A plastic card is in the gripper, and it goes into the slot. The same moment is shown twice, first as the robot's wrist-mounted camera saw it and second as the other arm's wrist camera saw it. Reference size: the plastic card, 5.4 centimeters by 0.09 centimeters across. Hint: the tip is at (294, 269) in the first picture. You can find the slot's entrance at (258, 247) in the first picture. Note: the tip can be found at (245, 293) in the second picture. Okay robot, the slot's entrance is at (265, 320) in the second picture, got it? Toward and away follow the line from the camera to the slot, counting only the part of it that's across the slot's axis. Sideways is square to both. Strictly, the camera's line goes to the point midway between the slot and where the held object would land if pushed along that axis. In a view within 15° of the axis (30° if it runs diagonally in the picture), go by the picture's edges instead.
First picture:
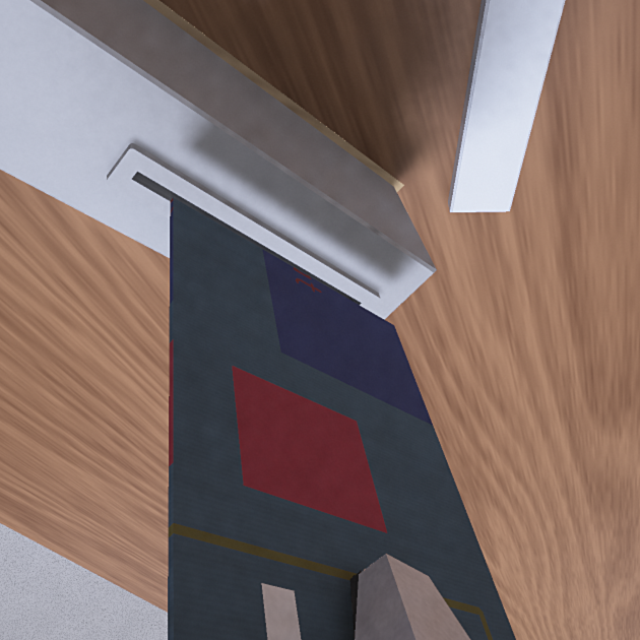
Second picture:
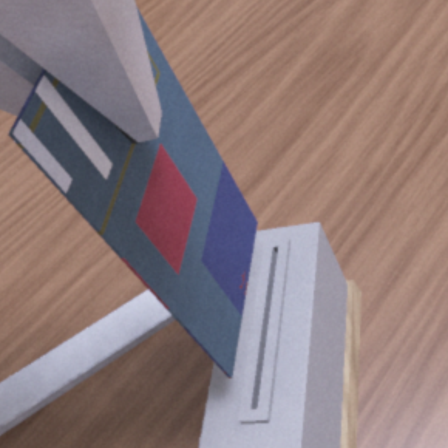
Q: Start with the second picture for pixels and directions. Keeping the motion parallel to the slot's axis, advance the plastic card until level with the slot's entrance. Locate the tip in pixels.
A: (255, 308)
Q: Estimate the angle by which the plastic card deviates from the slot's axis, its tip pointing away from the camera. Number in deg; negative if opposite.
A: 0
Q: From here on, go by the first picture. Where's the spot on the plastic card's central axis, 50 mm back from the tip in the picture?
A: (348, 498)
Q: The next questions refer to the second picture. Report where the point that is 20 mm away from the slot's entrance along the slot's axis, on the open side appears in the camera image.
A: (239, 283)
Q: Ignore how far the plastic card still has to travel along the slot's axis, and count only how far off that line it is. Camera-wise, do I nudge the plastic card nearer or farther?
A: nearer
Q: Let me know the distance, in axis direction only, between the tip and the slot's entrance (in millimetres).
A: 8.2 mm
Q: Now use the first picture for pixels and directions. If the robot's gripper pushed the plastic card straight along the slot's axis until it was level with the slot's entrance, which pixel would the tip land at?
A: (288, 245)
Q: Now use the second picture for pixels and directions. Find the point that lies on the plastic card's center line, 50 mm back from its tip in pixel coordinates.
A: (161, 172)
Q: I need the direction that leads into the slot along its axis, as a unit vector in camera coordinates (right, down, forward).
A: [0.30, 0.56, 0.77]
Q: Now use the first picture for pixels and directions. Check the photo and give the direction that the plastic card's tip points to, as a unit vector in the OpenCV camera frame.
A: [-0.19, -0.61, 0.77]
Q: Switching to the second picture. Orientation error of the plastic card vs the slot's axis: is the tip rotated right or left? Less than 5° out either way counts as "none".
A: none
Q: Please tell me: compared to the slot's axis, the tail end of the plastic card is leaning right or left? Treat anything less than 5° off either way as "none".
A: none
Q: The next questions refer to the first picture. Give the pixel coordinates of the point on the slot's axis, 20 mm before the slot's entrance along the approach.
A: (269, 312)
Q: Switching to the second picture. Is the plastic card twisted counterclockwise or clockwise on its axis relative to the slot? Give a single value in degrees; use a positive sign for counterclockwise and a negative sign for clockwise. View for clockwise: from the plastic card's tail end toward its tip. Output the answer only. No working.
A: 0
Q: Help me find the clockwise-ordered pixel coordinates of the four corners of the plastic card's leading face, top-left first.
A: (255, 226), (257, 226), (233, 374), (230, 374)
